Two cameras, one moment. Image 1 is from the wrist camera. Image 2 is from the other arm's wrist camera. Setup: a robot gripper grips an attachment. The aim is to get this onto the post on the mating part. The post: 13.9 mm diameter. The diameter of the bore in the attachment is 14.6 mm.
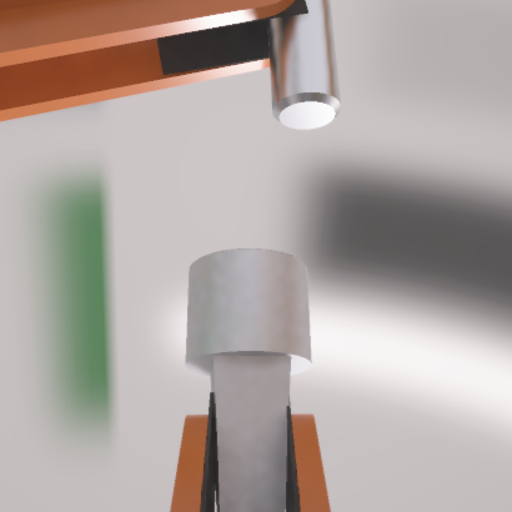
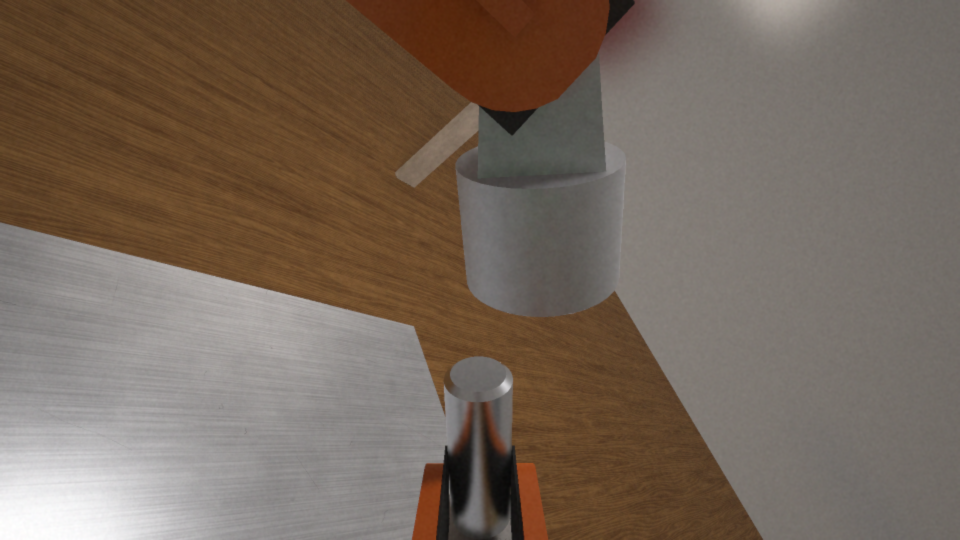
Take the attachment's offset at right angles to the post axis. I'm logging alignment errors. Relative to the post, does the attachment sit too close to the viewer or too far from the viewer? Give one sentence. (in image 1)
It sits too far from the viewer.
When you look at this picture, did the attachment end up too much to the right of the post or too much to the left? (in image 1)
left
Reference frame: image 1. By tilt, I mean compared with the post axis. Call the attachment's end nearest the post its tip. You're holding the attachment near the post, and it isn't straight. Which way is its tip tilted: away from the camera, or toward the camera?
away
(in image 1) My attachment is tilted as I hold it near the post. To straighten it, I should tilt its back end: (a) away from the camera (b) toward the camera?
a
